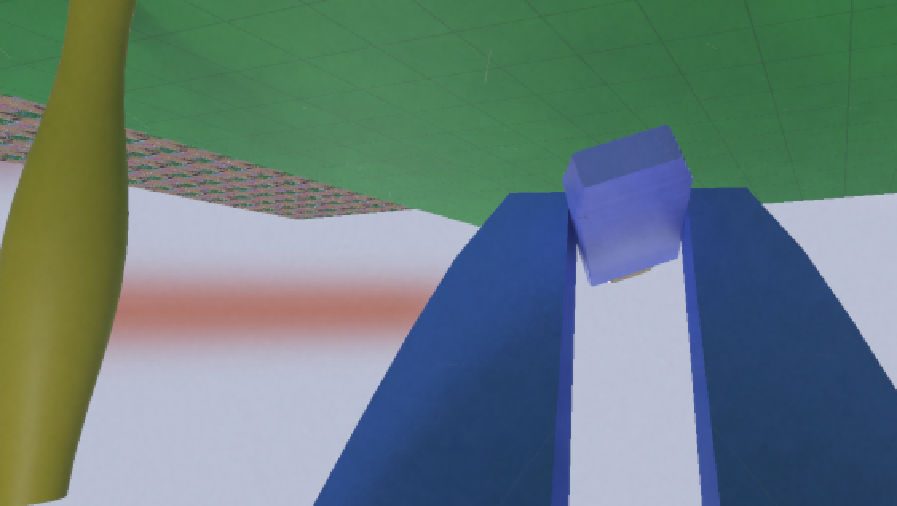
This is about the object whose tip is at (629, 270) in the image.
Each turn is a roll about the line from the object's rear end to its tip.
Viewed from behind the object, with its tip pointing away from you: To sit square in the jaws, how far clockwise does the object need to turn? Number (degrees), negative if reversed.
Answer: 18
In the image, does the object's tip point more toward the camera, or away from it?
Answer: Away
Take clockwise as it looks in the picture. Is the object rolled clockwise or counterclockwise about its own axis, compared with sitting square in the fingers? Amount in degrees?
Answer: Counterclockwise, 18°
